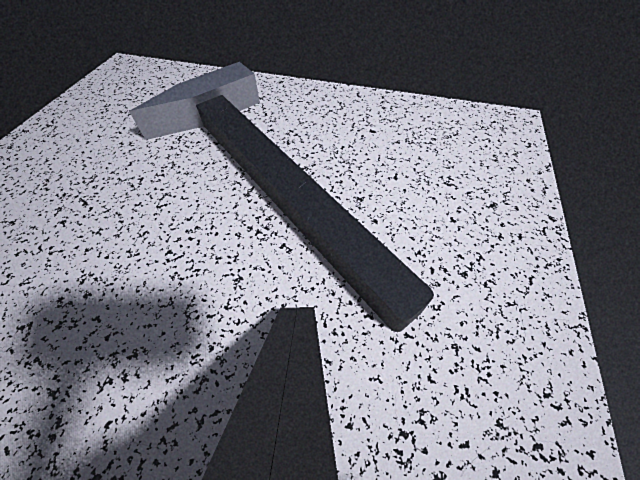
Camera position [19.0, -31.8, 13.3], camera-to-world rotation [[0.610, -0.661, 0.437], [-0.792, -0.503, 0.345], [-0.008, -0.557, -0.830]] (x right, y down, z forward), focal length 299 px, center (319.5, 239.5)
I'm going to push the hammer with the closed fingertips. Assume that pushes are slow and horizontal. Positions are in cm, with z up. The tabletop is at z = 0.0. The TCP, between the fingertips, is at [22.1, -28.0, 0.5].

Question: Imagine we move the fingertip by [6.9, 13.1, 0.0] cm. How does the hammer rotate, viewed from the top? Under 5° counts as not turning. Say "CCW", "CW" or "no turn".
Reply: CCW
